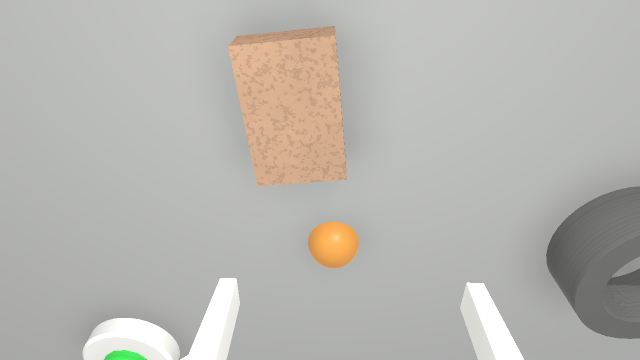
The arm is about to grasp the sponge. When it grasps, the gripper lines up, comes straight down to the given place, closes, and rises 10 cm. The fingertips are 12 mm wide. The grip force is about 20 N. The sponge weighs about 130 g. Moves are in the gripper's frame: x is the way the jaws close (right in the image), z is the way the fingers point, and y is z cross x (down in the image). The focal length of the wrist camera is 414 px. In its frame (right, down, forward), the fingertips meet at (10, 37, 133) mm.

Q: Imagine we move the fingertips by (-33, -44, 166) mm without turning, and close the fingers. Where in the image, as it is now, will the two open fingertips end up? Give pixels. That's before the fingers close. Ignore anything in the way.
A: (228, 36) and (345, 38)

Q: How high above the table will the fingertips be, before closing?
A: 11 mm

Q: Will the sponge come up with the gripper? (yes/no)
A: yes

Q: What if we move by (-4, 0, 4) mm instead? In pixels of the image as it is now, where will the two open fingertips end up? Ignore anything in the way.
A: (227, 282) and (445, 286)

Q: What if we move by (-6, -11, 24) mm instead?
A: (232, 220) and (434, 223)
